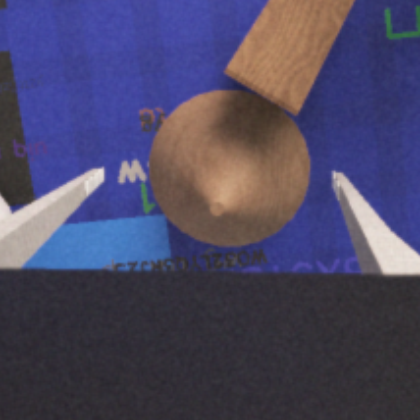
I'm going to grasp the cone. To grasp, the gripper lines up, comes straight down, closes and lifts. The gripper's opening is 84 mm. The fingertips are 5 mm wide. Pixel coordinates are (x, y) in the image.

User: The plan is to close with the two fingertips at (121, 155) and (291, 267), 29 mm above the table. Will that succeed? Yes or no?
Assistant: No
